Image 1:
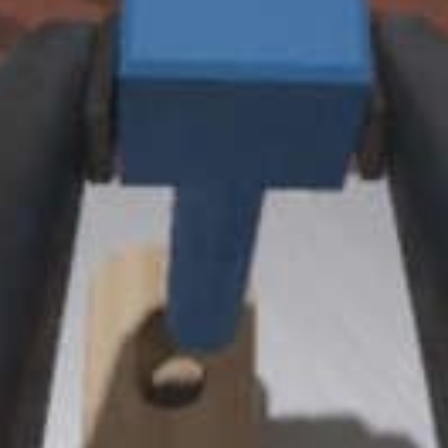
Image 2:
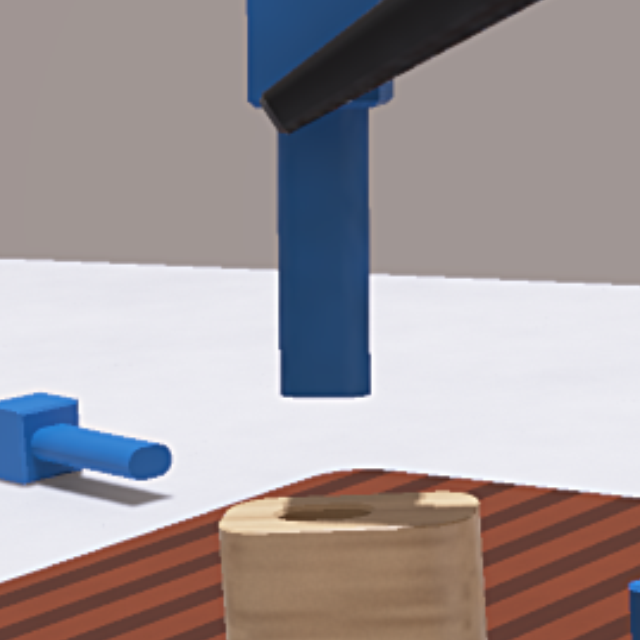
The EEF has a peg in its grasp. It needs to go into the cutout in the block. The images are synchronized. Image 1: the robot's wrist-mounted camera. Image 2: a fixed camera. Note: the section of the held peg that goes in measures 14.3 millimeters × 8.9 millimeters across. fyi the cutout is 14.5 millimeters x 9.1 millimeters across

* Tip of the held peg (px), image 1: [204, 296]
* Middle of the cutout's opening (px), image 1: [171, 354]
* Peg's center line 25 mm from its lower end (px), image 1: [216, 198]
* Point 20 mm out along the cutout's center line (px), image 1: [163, 282]
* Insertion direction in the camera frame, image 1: [0.01, 0.59, 0.81]
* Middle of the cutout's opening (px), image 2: [324, 511]
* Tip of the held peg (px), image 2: [325, 394]
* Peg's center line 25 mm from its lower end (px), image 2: [323, 234]
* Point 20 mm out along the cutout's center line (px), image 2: [315, 385]
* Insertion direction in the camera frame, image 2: [0.06, 0.99, 0.14]
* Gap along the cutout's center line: 17.5 mm
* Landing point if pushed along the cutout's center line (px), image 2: [332, 504]
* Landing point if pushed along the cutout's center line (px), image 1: [207, 358]
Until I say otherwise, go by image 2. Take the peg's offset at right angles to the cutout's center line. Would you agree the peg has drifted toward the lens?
No
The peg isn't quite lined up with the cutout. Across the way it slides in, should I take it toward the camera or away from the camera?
toward
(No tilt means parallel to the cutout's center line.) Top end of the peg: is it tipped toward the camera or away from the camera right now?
away
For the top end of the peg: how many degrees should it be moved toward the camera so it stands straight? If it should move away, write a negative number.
+4°
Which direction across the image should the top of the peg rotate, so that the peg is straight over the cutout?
Left
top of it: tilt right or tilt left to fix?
left
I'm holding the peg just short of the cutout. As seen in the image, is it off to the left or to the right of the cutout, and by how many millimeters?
To the right, 1.3 mm
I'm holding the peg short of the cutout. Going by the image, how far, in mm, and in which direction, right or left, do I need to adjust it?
1.3 mm, left
